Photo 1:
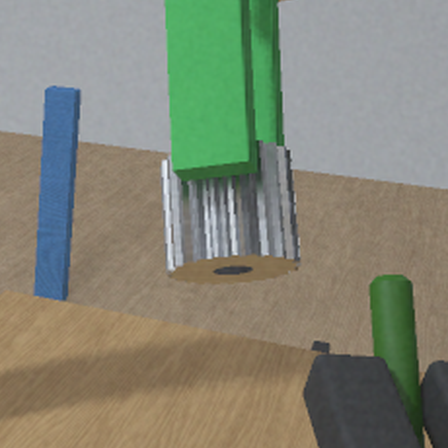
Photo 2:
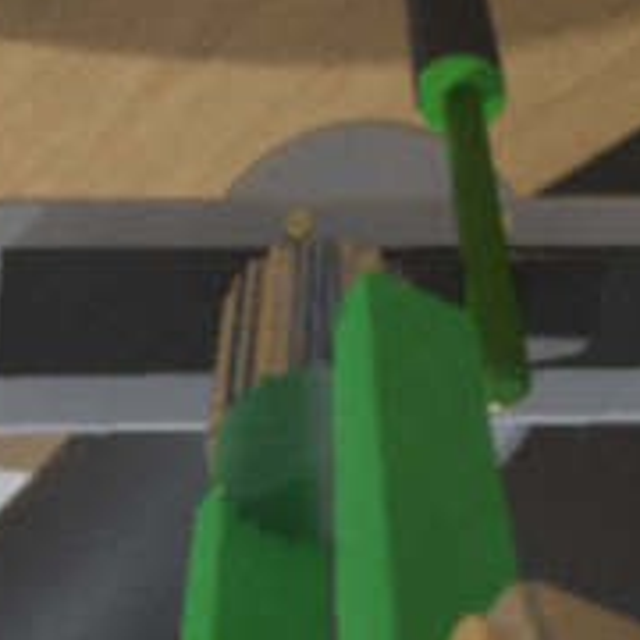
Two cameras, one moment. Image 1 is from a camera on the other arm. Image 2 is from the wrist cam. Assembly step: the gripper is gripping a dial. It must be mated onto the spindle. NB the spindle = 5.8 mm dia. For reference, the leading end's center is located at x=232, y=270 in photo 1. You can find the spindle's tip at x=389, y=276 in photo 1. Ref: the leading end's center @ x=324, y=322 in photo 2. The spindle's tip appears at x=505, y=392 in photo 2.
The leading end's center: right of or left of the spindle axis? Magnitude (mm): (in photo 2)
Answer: 18 mm left
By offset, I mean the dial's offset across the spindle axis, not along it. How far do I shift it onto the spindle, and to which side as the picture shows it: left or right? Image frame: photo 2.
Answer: 18 mm to the right
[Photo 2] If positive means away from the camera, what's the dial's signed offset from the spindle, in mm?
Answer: -13 mm
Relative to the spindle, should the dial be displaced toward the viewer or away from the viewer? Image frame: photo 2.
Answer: Away from the viewer
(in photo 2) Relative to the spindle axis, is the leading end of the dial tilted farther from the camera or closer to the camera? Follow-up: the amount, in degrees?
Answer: 2° farther
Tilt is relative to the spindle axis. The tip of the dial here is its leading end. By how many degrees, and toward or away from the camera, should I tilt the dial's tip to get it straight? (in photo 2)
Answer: 2 degrees, toward the camera.
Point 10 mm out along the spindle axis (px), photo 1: x=384, y=208
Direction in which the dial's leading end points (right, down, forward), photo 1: [0.02, 0.97, -0.23]
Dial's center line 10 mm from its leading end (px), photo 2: x=321, y=394
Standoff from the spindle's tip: 3 mm
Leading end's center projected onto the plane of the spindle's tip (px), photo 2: x=324, y=302
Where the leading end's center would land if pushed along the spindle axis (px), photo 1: x=233, y=288
